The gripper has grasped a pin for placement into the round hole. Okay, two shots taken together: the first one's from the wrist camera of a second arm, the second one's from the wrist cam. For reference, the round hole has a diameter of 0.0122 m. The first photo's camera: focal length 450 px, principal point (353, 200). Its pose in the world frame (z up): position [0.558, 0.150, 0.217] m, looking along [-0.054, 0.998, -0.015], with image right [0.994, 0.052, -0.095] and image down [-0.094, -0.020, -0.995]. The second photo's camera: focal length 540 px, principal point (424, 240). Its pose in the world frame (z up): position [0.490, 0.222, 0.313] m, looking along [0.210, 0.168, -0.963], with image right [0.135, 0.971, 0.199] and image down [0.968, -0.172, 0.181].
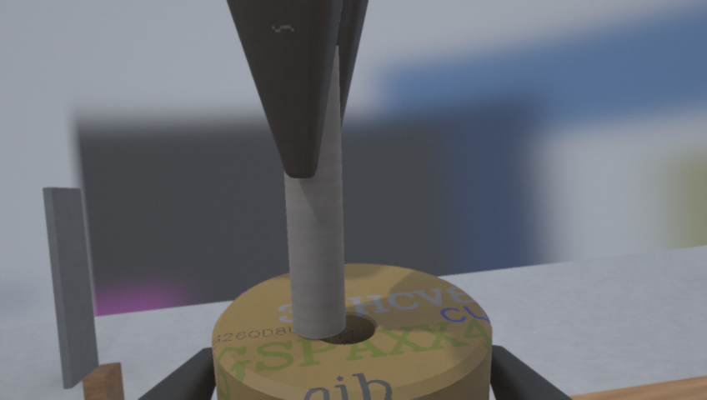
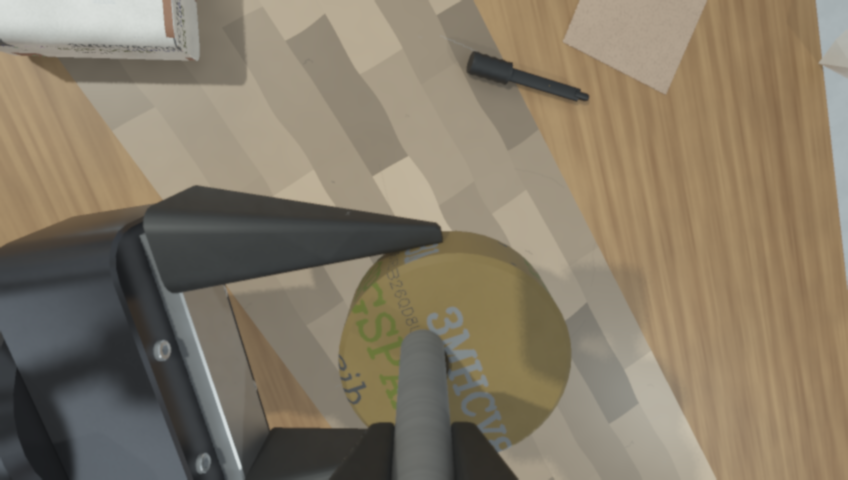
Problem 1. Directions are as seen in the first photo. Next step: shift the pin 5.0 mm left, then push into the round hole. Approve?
No. That move goes the wrong way. Shift the pin 5.0 mm right. Then guide it straight in.
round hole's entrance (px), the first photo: (344, 327)
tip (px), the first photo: (319, 324)
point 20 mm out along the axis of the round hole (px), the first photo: (342, 231)
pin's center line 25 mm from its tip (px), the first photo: (314, 203)
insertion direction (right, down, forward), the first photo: [0.02, 0.97, 0.22]
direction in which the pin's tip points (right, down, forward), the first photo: [0.02, 0.97, 0.22]
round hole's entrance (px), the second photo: (425, 366)
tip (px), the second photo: (422, 349)
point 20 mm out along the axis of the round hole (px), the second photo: (425, 415)
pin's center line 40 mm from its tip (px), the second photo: (423, 461)
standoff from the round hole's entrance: 0.5 mm
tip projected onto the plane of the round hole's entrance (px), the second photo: (422, 348)
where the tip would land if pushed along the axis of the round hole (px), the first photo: (319, 327)
